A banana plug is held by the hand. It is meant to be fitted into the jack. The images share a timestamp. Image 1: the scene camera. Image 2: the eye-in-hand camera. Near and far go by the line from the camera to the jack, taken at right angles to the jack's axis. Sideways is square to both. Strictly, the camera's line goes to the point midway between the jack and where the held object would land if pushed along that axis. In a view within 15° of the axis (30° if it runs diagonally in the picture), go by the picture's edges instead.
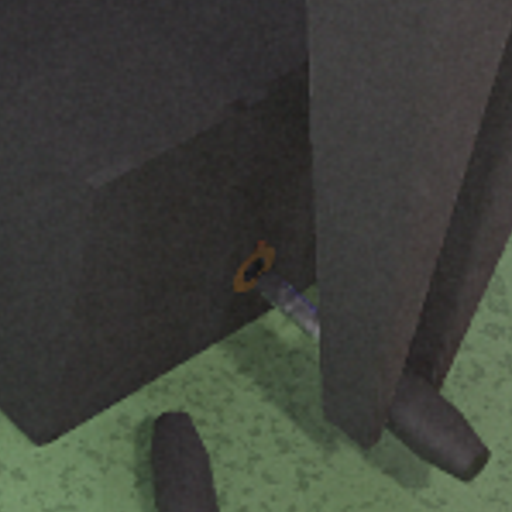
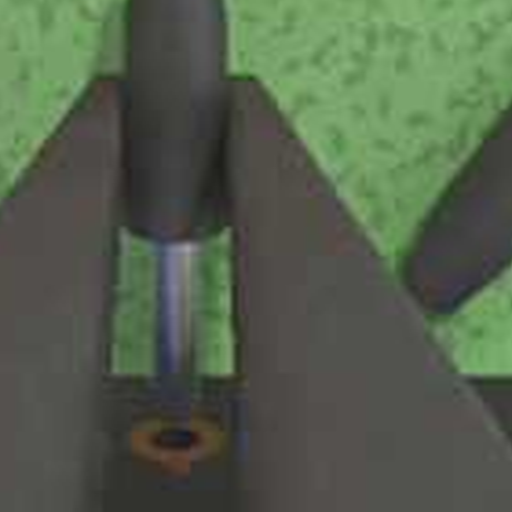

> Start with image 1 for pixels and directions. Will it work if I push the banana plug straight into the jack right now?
Yes. It's lined up and straight, so slide it straight in.
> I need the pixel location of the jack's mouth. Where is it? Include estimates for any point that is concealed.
(253, 269)
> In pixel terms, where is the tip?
(262, 278)
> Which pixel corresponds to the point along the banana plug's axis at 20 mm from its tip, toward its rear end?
(357, 361)
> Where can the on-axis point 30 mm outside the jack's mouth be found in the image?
(398, 396)
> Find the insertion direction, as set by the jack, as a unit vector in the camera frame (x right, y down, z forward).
[-0.66, -0.51, 0.55]
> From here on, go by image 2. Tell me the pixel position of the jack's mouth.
(175, 439)
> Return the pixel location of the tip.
(175, 418)
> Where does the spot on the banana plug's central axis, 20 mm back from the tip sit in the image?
(175, 202)
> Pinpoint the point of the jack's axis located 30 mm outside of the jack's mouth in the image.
(174, 112)
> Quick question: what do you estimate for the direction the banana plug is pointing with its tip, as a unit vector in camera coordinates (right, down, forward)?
[0.00, 0.97, 0.25]
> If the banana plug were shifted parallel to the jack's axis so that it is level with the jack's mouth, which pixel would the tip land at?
(175, 438)
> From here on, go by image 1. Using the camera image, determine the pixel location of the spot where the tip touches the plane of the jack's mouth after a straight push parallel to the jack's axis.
(253, 270)
